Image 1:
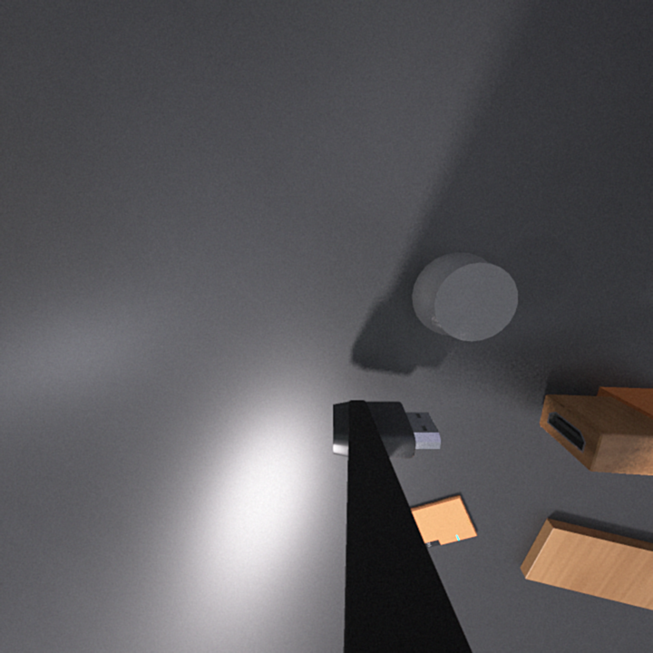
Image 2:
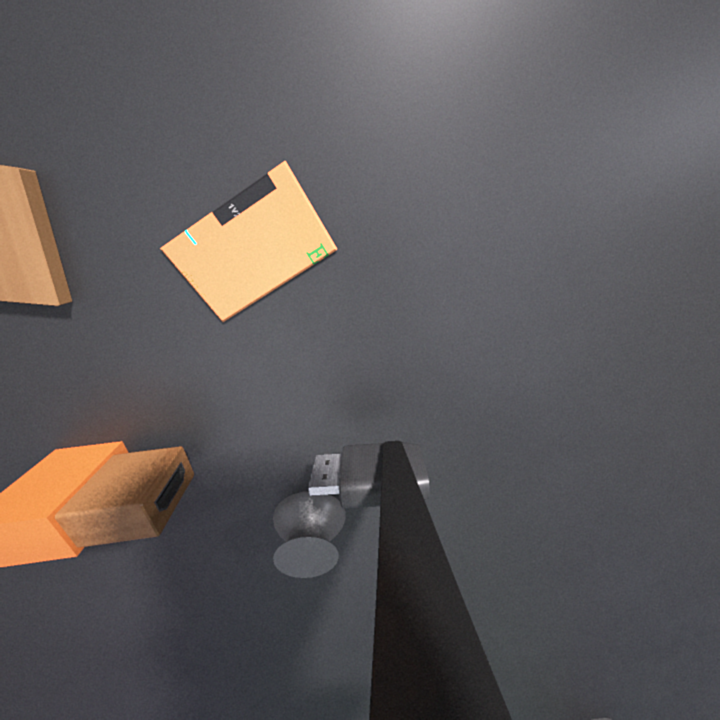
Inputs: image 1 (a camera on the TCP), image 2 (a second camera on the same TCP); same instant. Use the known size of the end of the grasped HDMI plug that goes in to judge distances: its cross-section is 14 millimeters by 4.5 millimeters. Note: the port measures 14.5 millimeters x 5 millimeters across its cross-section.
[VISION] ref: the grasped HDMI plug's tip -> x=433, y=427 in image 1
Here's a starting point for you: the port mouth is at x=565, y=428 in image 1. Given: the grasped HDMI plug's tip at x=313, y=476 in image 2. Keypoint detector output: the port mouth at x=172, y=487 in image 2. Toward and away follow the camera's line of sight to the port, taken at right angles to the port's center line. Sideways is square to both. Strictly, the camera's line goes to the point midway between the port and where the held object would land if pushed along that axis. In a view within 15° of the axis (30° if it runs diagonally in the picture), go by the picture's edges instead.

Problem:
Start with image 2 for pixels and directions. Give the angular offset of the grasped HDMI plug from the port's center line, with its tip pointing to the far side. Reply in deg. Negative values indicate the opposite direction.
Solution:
3
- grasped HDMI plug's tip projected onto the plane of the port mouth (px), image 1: x=572, y=434
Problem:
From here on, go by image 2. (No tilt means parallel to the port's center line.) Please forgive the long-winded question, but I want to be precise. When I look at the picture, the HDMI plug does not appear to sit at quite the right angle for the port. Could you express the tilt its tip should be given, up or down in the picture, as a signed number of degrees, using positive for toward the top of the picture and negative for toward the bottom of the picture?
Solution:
-4°
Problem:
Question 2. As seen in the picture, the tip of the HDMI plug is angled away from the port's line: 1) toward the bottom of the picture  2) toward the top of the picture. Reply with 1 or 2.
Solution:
2
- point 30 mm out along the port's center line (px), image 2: x=270, y=474
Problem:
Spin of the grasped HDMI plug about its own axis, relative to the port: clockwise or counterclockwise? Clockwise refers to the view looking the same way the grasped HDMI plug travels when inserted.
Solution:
clockwise
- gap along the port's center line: 44 mm
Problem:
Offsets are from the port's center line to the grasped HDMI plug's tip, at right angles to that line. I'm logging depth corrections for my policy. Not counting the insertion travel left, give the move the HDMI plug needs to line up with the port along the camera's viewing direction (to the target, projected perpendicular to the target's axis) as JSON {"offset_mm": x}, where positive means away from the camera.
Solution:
{"offset_mm": 2}
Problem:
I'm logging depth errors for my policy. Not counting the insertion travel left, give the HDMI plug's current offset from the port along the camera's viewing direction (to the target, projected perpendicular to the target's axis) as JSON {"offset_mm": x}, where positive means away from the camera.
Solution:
{"offset_mm": -2}
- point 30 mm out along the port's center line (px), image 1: x=471, y=424
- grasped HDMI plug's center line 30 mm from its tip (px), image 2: x=410, y=470
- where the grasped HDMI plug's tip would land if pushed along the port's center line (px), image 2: x=167, y=495
